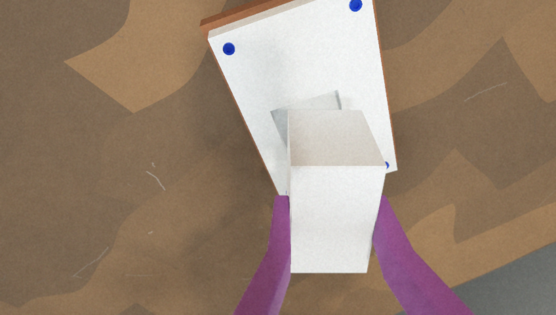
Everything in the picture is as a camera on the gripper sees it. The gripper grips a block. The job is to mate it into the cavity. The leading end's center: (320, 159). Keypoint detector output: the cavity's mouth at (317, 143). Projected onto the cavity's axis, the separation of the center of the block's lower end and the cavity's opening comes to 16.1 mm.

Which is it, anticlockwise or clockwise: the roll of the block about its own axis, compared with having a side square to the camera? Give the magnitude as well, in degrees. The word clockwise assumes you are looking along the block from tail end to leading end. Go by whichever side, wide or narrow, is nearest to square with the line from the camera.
Clockwise, 12 deg
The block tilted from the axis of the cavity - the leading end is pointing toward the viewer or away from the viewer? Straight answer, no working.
Away
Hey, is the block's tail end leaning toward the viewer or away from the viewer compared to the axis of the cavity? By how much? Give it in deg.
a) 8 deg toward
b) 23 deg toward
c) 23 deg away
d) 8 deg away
a
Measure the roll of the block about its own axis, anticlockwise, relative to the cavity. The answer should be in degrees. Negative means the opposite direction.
-18
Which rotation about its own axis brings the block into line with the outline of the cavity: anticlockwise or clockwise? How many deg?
Anticlockwise, 18 deg
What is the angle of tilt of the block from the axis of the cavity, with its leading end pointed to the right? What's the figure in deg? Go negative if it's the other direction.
+3
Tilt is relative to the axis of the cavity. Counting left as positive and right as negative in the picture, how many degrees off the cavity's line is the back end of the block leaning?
3°
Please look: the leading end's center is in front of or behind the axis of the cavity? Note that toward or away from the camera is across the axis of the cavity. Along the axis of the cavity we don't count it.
In front
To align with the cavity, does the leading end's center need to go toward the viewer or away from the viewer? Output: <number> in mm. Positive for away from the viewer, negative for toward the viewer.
+4.3
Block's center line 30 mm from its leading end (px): (330, 211)
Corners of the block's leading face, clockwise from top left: (289, 110), (359, 110), (347, 201), (287, 201)
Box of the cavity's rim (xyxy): [269, 89, 357, 187]
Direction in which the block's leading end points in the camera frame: [0.00, -0.54, 0.84]
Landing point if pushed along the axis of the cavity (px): (314, 135)
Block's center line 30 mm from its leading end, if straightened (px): (336, 219)
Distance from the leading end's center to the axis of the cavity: 4.3 mm
